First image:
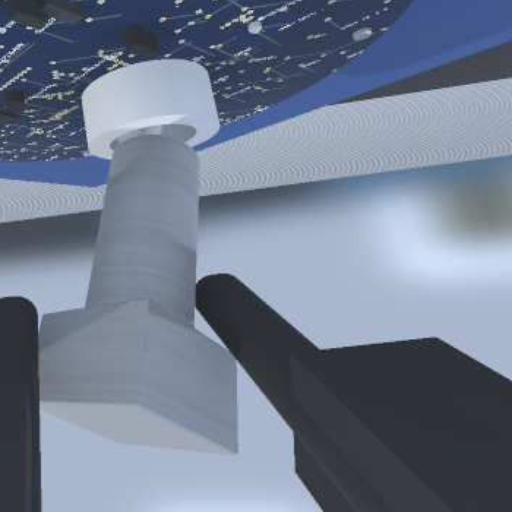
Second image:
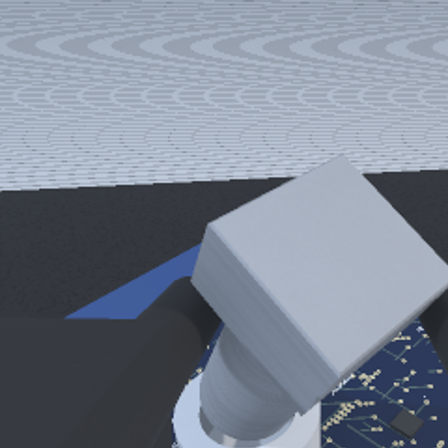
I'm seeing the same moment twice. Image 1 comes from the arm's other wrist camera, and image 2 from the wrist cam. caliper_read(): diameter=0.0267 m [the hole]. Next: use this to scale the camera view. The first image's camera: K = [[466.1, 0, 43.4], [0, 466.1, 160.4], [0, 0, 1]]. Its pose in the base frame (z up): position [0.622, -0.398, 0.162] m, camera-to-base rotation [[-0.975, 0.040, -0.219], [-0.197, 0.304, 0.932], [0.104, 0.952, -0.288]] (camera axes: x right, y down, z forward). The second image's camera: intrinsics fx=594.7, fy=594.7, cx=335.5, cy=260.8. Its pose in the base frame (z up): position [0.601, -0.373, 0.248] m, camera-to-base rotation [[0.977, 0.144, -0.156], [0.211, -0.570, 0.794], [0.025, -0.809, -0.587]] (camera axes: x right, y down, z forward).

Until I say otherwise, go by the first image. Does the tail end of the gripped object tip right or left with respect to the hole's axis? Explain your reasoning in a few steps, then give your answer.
Tip at (154, 163)
50 mm back along its center line: (137, 322)
If it were straight, that would be at (185, 335)
The difference has a component of 42.2 px left
At about 3.93 px/mm, that's 42.2 / 3.93 = 10.7 mm
Its tail end leans asin(10.7 / 50) = 12° that way, so its tip points right
Answer: left

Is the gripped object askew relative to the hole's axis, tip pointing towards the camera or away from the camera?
away
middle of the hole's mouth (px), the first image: (152, 140)
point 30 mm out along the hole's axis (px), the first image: (169, 235)
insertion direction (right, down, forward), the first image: [-0.10, -0.95, 0.29]
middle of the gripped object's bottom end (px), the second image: (248, 391)
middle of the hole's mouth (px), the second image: (247, 408)
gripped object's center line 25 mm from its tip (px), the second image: (271, 356)
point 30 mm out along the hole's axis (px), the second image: (240, 328)
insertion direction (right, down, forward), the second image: [-0.03, 0.81, 0.59]
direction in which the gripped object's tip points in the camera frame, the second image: [-0.34, 0.51, 0.79]
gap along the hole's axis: 7.7 mm
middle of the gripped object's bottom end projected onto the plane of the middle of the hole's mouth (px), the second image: (250, 410)
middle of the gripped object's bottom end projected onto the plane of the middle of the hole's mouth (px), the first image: (150, 139)
